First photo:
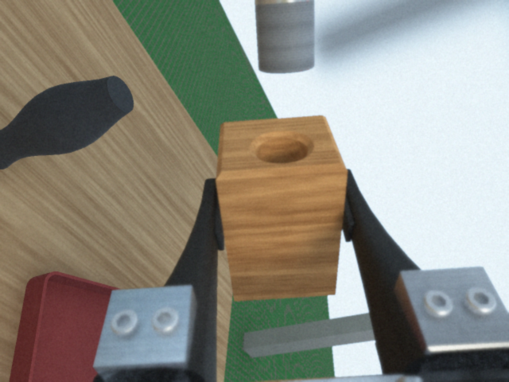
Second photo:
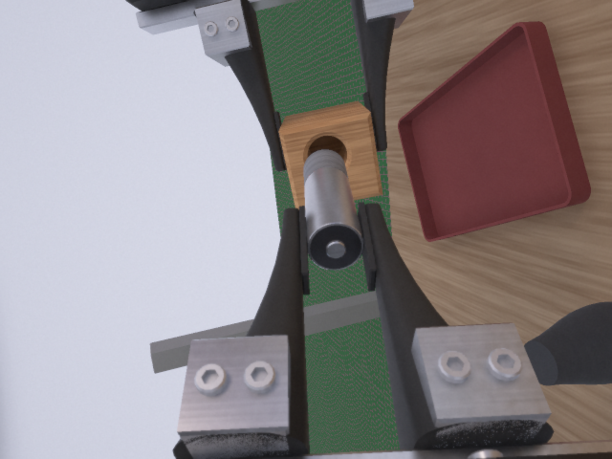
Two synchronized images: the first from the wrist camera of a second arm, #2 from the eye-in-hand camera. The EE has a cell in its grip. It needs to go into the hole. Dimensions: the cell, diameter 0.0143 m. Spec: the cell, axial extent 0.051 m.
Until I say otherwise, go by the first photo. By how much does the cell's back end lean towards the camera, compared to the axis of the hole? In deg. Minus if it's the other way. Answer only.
-11
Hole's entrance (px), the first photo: (281, 146)
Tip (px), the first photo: (286, 69)
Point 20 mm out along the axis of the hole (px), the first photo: (279, 79)
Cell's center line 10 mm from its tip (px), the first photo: (285, 26)
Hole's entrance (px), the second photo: (327, 156)
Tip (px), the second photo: (324, 169)
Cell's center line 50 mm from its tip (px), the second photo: (335, 247)
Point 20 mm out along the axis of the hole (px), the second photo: (329, 167)
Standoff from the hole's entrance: 23 mm
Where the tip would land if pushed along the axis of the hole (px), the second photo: (322, 156)
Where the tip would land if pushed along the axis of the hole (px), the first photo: (287, 146)
